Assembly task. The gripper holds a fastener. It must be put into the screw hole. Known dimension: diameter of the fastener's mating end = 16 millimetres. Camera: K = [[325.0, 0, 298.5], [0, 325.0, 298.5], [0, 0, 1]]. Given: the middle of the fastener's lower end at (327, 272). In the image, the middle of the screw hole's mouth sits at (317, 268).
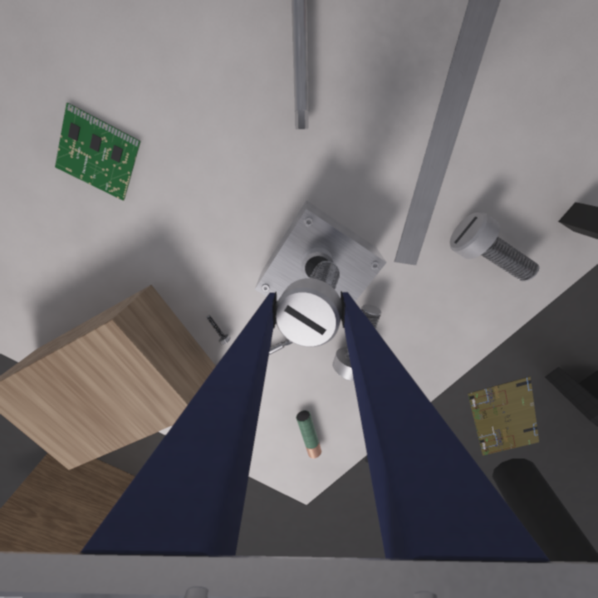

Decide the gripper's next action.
Swing the fastener's back end 12.6 degrees to the right, pivoting on its tip. Shift the fastener 5.4 mm to the left and 0.9 mm nearer to the camera. Then slide it straight in.
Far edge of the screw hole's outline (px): (319, 280)
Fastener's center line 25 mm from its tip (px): (319, 289)
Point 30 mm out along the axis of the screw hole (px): (319, 287)
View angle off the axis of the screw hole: 19.9 degrees
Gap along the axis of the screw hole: 7.2 mm
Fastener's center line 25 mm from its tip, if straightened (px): (329, 289)
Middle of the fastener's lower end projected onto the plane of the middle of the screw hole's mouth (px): (326, 268)
